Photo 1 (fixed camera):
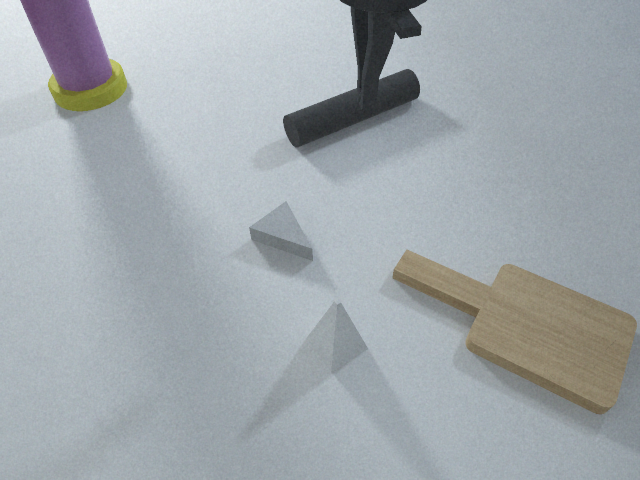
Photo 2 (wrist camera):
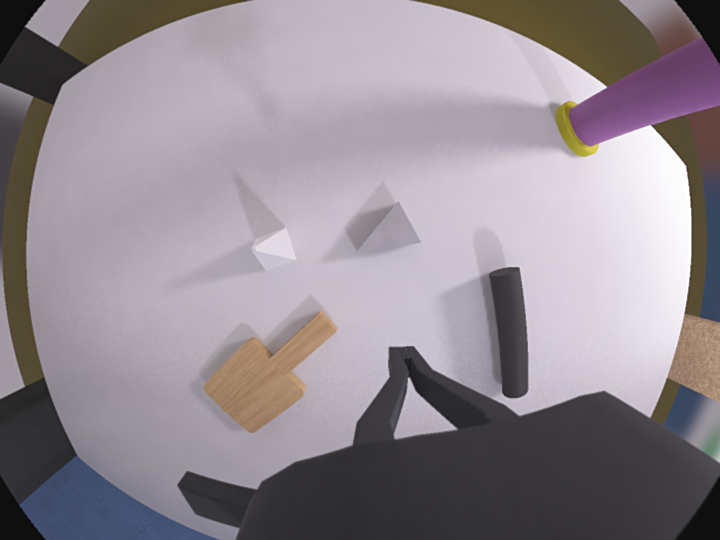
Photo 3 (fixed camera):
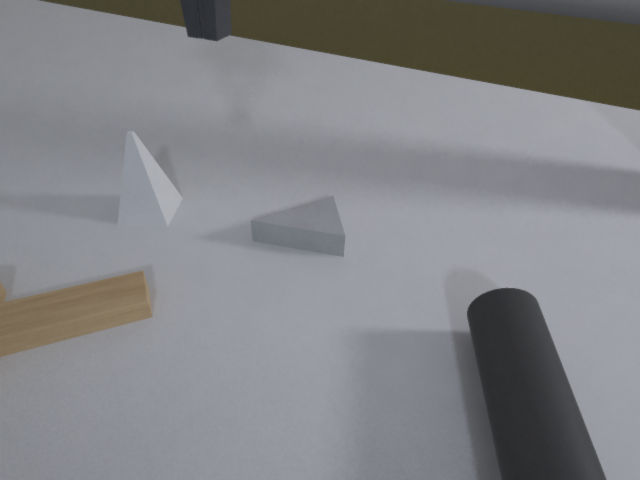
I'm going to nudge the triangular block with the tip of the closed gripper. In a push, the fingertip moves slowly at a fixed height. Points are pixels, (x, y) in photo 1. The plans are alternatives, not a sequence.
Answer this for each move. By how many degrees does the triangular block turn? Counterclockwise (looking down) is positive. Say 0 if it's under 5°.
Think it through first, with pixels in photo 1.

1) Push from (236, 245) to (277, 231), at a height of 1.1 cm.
Center of mass: (283, 231)
The line of the push goes through the center of mass.
The fingertip meets that side 43° from head-on, so it slides along it, and the force ends up left of the center of mass.
That turns it clockwise.
Answer: -30

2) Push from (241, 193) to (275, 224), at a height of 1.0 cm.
Center of mass: (283, 231)
The line of the push goes through the center of mass.
That leaves almost no lever to turn it.
Answer: 0

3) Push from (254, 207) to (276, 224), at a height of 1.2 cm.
Center of mass: (283, 231)
The line of the push goes through the center of mass.
That leaves almost no lever to turn it.
Answer: 0

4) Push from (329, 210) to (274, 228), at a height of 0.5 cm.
Center of mass: (283, 231)
Looking along the push, its line passes 1.0 cm right of the center of mass.
Pushing on the right turns it counterclockwise.
Answer: 28

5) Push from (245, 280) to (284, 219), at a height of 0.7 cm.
Center of mass: (283, 231)
Looking along the push, its line passes 0.6 cm left of the center of mass.
Pushing on the left turns it clockwise.
Answer: -55

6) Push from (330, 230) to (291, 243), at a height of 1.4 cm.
Center of mass: (283, 231)
Looking along the push, its line passes 2.0 cm left of the center of mass.
Pushing on the left turns it clockwise.
Answer: -30
